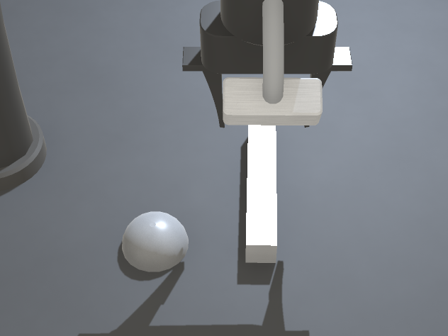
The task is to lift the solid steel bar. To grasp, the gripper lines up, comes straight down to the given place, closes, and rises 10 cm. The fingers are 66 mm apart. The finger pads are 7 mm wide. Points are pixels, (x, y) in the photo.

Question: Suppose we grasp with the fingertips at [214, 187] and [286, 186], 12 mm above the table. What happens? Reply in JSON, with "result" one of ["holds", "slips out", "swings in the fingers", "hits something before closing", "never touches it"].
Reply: {"result": "holds"}
